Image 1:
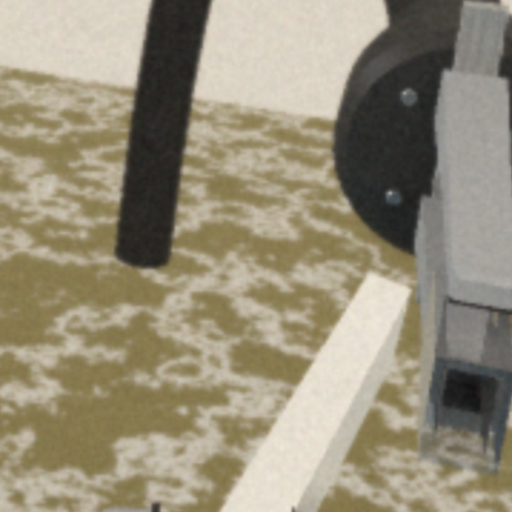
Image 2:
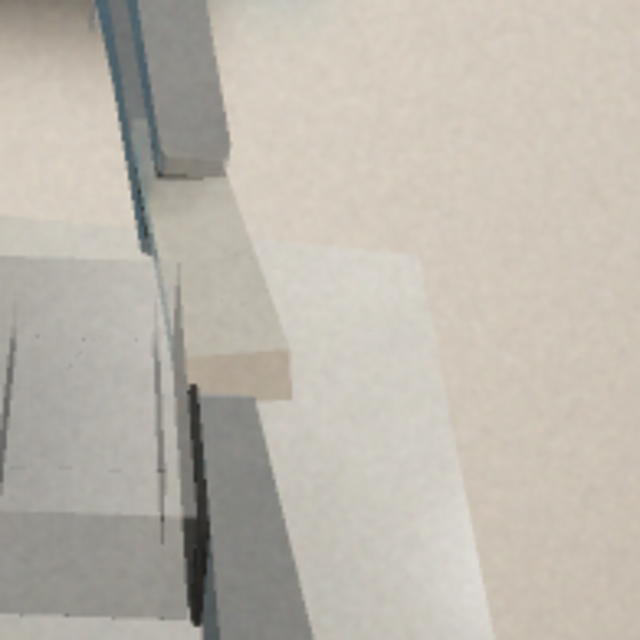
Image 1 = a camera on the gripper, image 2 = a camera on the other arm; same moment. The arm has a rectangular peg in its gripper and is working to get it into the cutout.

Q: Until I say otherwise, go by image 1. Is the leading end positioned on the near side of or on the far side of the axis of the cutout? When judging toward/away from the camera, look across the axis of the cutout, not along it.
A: Near side

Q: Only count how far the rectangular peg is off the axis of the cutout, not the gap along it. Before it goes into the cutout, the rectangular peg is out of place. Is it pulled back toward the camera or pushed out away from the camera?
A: Pulled back

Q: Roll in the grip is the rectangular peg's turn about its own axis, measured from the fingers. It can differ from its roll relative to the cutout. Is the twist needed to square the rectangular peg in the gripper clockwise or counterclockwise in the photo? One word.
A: counterclockwise

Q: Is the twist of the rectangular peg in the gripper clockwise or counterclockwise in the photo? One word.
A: clockwise

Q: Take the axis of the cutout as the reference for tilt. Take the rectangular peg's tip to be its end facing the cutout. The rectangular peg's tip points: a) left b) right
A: b

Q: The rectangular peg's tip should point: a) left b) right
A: a

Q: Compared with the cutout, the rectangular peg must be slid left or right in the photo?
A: Right

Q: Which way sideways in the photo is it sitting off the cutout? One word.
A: left

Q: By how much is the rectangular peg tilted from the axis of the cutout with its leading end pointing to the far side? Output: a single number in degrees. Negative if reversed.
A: -1
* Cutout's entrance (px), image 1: (466,417)
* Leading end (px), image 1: (380,317)
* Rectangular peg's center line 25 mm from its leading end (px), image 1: (336,397)
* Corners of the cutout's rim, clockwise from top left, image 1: (447,371), (500,382), (484,461), (433,451)
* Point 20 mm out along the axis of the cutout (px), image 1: (469,489)
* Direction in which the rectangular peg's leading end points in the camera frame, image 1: [0.43, -0.28, 0.86]
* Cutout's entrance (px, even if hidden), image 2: (85,304)
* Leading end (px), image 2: (234,379)
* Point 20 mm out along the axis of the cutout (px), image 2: (88,204)
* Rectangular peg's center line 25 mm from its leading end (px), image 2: (210,286)
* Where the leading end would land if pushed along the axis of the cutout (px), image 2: (239,417)
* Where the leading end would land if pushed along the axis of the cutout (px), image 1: (382,299)

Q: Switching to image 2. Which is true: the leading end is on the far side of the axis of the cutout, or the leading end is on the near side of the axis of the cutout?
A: Far side

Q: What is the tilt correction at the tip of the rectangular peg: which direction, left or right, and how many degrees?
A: Left, 4°
